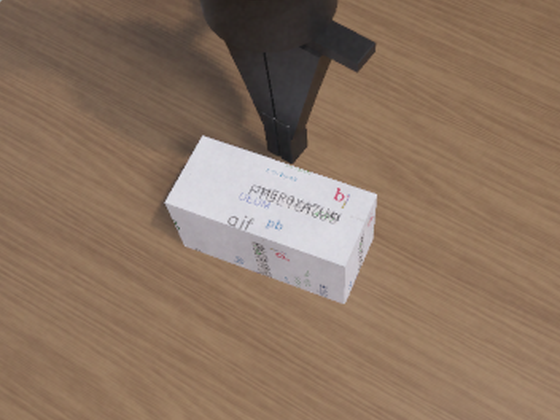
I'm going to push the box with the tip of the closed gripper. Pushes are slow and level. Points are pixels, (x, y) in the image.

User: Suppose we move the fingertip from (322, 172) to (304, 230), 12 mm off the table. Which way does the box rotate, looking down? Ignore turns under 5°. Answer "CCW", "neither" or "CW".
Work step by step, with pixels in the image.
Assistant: In the image, it goes mostly down.
The center of mass is at (275, 221). Projected to the push's height, it's at (276, 232).
The push's line passes right of the center of mass.
Pushing down, right of the center of mass, turns it clockwise.
Answer: CW
